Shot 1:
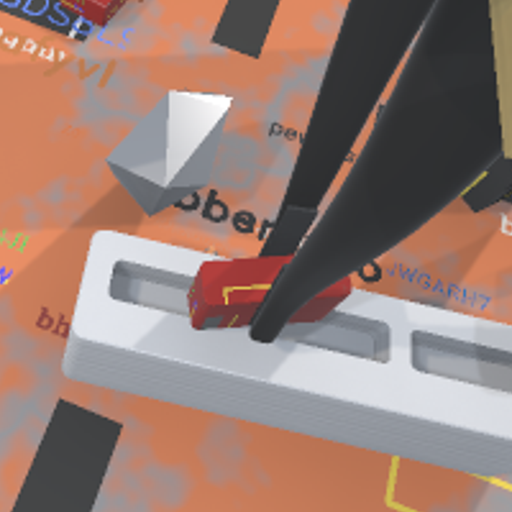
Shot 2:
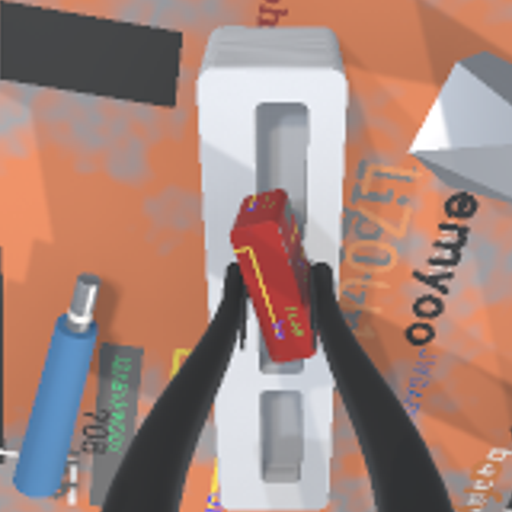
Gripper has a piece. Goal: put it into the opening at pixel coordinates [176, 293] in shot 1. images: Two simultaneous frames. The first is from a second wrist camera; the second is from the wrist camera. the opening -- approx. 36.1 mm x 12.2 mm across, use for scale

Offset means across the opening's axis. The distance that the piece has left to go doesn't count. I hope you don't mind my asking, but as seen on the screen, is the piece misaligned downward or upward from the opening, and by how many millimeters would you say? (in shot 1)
Downward, 3.8 mm
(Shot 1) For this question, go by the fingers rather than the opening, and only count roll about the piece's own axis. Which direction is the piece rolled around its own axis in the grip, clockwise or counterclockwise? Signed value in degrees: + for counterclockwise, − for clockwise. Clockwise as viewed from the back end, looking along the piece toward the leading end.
16
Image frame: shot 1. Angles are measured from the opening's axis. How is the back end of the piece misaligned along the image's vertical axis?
Tilted down
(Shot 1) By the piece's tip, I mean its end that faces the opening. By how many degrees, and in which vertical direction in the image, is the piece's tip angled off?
4° up
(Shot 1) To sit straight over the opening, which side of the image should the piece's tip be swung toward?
Left
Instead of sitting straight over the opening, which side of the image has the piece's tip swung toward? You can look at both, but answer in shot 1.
Right
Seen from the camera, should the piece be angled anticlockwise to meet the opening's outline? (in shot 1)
No
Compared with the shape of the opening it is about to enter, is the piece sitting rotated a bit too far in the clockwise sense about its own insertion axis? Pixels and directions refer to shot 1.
No
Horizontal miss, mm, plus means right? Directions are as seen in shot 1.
20.5 mm
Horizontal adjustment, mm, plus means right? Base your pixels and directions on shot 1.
-20.5 mm
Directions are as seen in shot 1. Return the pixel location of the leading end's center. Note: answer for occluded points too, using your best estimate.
(254, 305)
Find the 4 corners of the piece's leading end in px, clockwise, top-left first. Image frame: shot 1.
(186, 290), (315, 281), (323, 321), (191, 330)
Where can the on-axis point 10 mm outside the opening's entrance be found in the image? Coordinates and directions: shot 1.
(185, 276)
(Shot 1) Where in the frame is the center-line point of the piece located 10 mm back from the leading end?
(264, 292)
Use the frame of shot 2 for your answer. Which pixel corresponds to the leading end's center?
(283, 257)
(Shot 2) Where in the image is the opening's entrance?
(281, 175)
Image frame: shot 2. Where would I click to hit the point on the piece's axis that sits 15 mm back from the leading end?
(276, 285)
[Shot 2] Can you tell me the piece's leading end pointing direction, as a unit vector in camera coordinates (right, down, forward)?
[0.08, -0.44, 0.89]
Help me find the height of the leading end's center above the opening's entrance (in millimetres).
2.4
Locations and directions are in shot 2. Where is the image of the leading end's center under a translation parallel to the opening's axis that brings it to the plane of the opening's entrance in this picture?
(283, 252)
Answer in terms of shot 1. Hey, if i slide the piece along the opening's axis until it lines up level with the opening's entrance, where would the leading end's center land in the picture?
(251, 309)
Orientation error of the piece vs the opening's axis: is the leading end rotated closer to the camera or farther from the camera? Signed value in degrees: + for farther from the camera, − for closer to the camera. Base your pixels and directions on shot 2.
5
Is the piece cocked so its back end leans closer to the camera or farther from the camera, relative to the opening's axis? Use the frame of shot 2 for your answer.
closer
